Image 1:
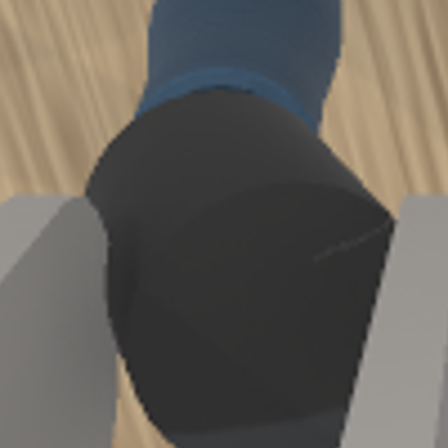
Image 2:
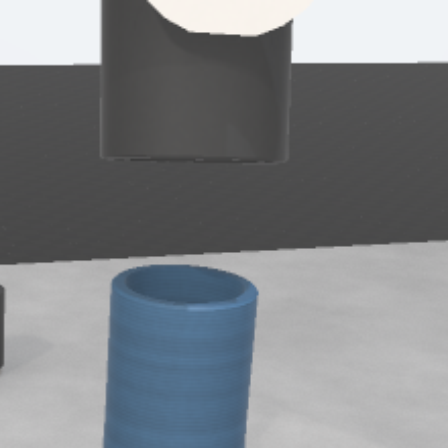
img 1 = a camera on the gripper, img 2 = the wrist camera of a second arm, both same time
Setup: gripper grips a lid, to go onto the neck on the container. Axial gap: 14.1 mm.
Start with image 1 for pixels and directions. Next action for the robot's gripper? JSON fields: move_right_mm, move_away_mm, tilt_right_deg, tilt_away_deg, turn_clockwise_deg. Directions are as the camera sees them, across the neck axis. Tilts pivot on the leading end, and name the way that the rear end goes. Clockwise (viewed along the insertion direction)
{"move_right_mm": -0.1, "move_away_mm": 0.0, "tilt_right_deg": -13, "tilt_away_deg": 4, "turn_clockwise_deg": 0}
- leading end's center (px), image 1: [214, 216]
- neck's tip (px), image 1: [223, 162]
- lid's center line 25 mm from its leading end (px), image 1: [281, 325]
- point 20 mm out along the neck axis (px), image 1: [208, 241]
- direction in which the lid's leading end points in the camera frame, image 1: [-0.36, -0.25, 0.90]
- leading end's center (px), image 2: [193, 160]
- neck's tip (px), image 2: [185, 284]
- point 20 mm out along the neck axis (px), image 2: [197, 106]
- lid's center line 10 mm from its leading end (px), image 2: [195, 66]
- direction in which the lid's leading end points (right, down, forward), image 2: [-0.02, 0.97, 0.25]
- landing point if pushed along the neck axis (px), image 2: [185, 284]
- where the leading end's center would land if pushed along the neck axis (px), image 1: [223, 163]
